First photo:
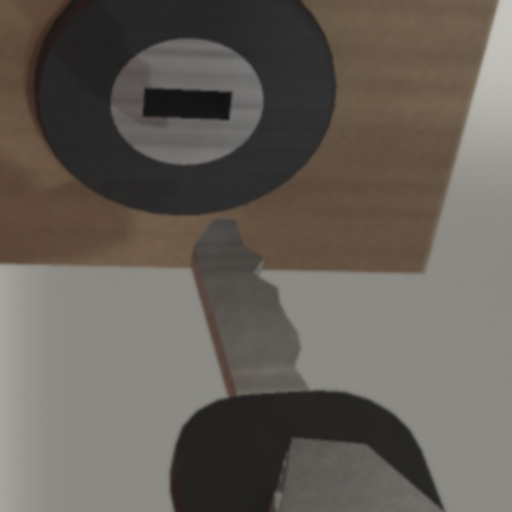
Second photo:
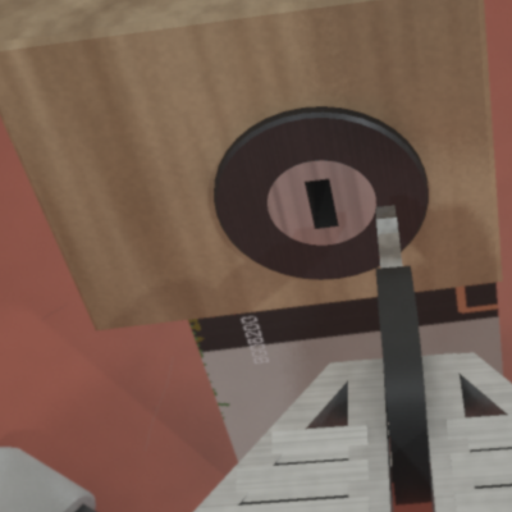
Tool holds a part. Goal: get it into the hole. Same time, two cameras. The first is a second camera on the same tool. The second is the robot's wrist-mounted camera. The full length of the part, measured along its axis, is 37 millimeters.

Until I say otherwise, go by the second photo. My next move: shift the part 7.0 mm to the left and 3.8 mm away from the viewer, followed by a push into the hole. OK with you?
No. Swing the part's rear end 8.3 degrees away from the viewer, pivoting on its leading end. Twist it 3.6 degrees anticlockwise, as seen from its rear end. Then make that move, and slide it straight in.
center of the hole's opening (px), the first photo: (187, 103)
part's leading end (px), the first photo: (222, 229)
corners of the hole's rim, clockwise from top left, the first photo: (144, 87), (232, 90), (229, 120), (142, 116)
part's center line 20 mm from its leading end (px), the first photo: (280, 414)
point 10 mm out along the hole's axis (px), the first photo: (194, 183)
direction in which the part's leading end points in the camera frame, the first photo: [-0.24, -0.77, 0.59]
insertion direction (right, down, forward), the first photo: [-0.10, -0.76, 0.64]
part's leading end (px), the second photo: (385, 213)
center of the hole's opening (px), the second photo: (321, 204)
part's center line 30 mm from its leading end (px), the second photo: (404, 397)
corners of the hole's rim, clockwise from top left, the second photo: (304, 181), (329, 178), (339, 226), (314, 229)
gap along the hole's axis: 6.7 mm
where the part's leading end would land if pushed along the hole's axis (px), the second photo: (382, 175)
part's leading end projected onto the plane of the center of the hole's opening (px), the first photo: (216, 176)
